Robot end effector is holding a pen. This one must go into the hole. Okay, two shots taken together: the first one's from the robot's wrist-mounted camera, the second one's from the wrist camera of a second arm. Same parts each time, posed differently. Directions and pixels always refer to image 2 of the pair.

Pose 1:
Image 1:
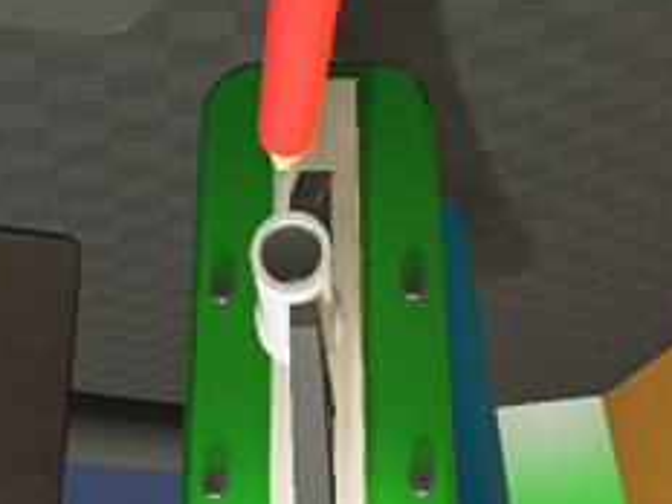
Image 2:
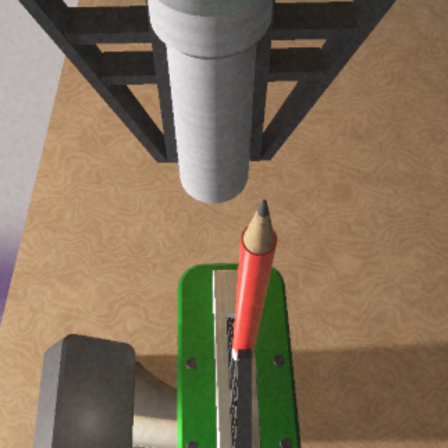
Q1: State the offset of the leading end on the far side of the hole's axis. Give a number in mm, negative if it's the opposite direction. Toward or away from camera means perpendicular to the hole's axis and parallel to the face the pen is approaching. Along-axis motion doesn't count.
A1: 0

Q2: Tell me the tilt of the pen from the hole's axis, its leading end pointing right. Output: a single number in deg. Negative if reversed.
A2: 0
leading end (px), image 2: (264, 201)
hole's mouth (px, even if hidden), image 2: (214, 174)
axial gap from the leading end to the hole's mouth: 7 mm

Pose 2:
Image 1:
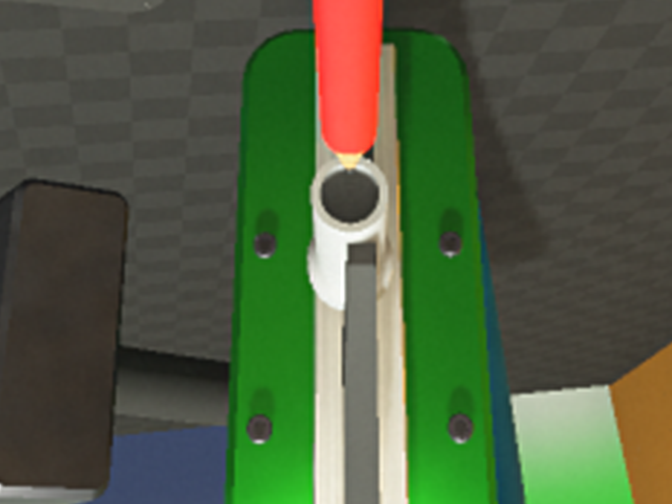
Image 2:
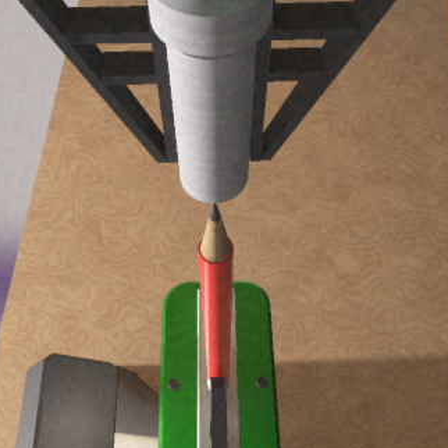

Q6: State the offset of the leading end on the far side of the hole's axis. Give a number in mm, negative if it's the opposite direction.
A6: 0

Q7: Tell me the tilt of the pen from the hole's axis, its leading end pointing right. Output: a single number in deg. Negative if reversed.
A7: 0
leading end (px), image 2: (214, 205)
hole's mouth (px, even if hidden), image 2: (214, 174)
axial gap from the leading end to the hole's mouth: 10 mm

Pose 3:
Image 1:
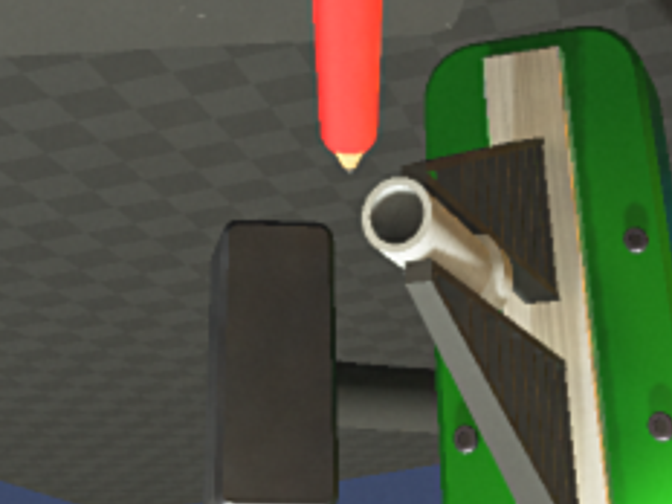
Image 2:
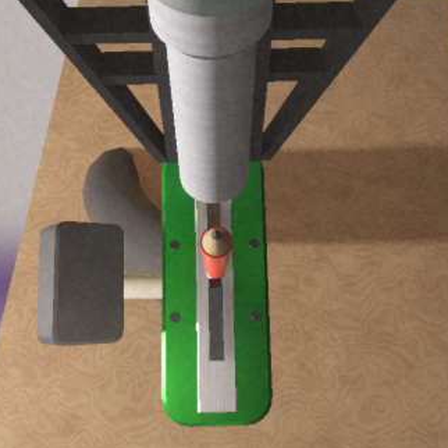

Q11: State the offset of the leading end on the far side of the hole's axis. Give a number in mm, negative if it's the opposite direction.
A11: 0

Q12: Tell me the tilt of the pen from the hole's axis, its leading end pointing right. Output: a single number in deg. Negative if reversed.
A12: 0
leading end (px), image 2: (216, 232)
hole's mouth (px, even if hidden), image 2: (214, 174)
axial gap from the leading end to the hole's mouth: 20 mm

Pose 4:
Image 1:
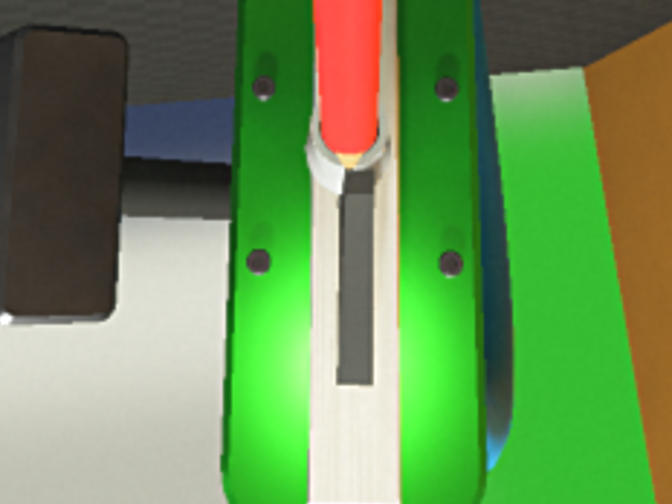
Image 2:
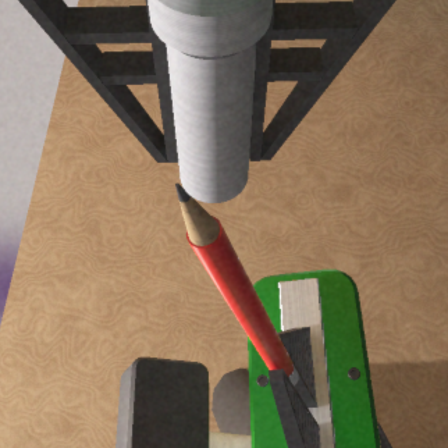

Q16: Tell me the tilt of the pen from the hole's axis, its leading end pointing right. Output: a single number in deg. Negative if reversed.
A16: -14
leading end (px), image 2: (177, 184)
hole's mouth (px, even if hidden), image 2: (214, 174)
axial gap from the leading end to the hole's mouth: 3 mm

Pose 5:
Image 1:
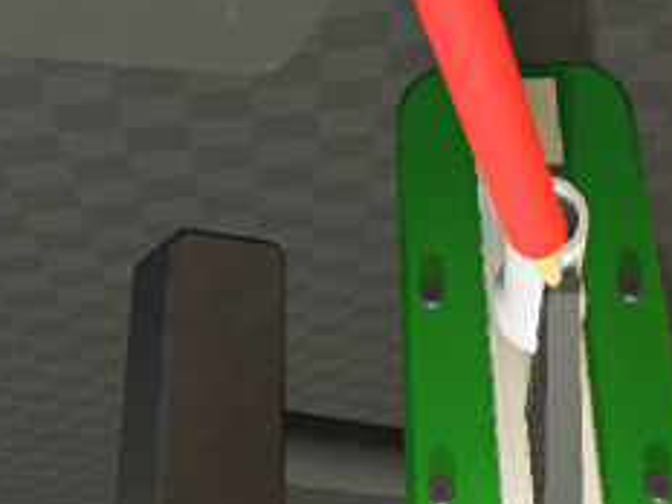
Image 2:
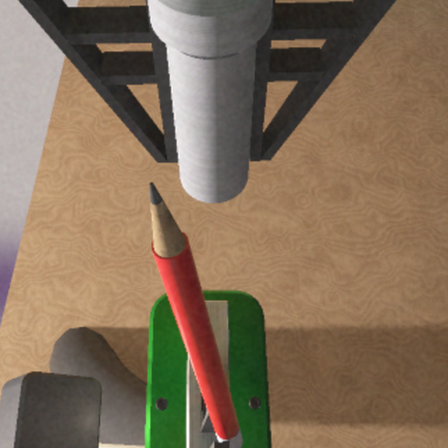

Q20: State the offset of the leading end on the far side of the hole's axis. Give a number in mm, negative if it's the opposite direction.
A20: 1

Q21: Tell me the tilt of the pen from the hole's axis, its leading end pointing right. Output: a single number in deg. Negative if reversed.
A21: -6
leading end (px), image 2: (151, 183)
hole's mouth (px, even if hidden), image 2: (214, 174)
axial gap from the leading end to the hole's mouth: 3 mm

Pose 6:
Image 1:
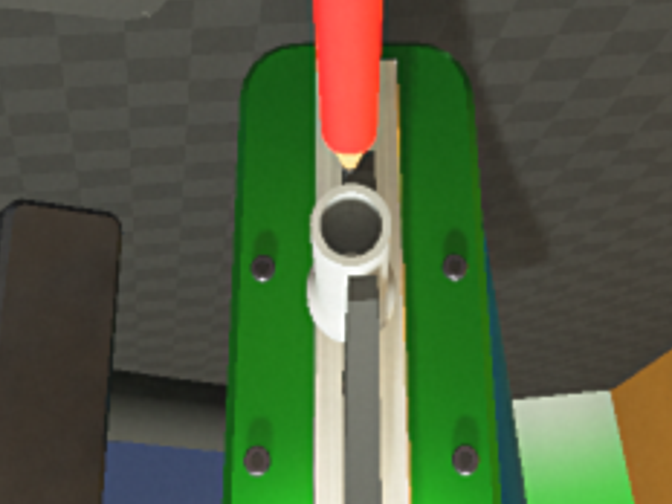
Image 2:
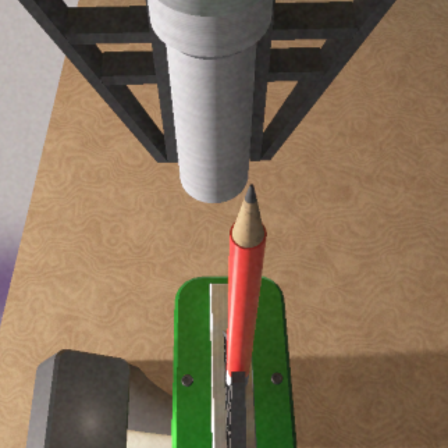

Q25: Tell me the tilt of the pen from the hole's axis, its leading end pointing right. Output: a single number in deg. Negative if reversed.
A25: 0
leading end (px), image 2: (251, 185)
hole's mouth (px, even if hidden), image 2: (214, 174)
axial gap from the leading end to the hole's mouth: 3 mm
